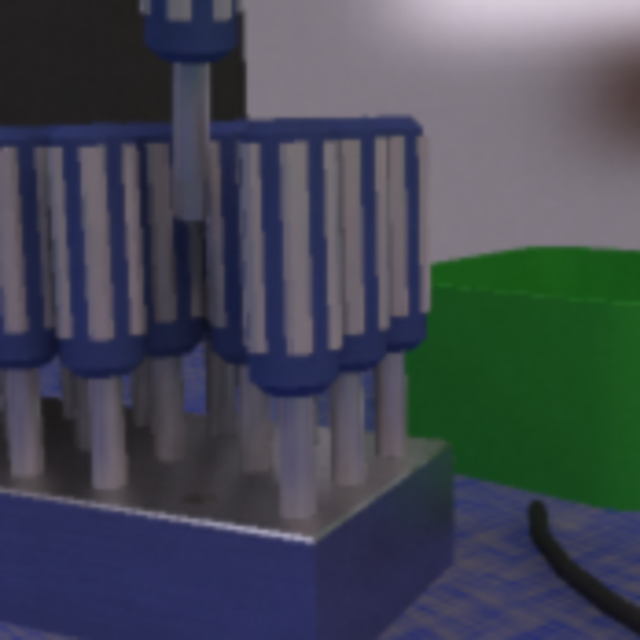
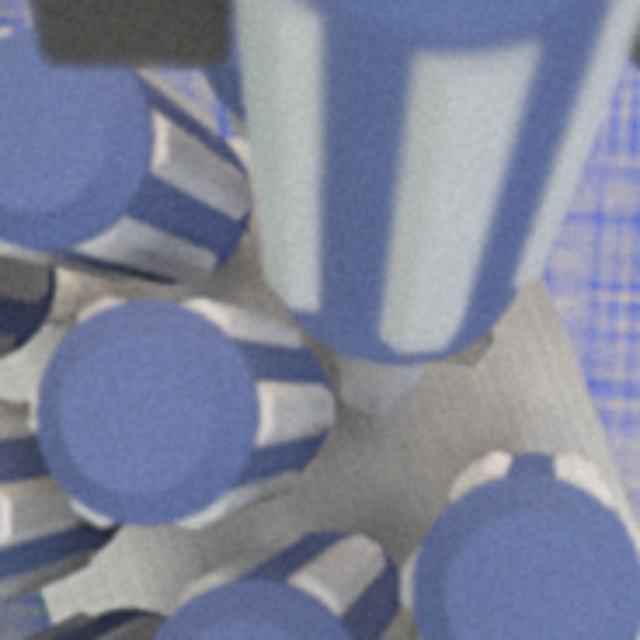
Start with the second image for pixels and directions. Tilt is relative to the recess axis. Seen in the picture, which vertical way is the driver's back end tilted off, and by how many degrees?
Up, 15°
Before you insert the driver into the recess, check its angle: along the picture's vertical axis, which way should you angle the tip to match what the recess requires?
Up
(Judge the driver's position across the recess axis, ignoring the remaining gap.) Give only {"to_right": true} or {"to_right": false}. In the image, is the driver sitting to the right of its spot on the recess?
{"to_right": false}
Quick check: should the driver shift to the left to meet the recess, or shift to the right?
It should shift to the right.
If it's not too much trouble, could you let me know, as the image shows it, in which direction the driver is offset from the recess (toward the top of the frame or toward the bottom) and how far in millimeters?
Toward the bottom of the frame, 6.2 mm
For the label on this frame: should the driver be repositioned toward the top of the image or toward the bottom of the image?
Top
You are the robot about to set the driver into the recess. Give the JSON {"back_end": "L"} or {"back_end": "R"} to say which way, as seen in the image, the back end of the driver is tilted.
{"back_end": "R"}
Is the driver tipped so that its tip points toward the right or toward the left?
Its tip points toward the left.
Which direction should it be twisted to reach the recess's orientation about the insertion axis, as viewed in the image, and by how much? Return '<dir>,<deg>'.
counterclockwise,21
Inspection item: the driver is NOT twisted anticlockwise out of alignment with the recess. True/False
True
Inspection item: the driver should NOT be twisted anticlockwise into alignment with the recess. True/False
False
